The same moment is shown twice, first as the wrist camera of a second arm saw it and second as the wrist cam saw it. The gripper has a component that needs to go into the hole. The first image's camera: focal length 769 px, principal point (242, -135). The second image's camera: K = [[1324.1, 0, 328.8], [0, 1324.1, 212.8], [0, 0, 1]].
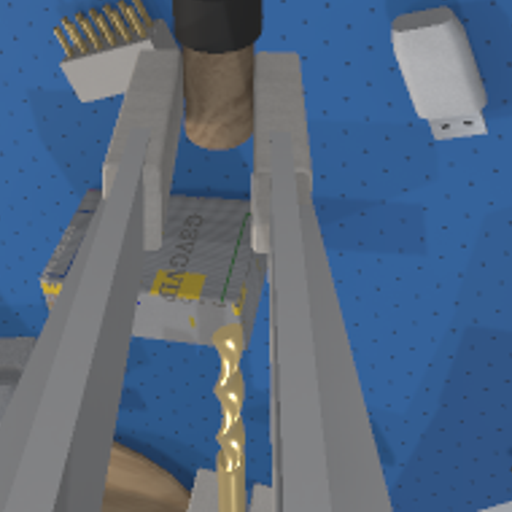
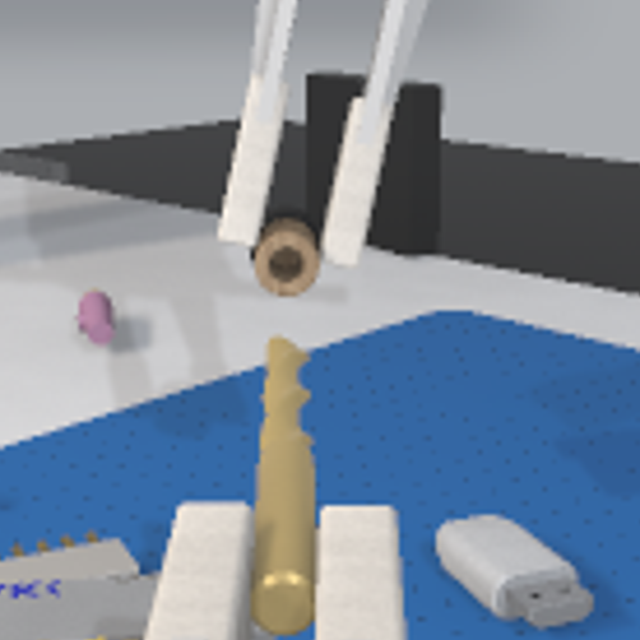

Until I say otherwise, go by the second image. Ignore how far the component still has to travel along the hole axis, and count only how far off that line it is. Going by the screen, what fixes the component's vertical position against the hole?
Bring it higher
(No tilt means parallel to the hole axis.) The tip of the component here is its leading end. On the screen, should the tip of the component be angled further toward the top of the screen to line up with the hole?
No
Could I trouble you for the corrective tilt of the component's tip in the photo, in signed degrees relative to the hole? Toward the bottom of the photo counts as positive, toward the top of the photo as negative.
+5°
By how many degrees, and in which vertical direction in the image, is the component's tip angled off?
5° up
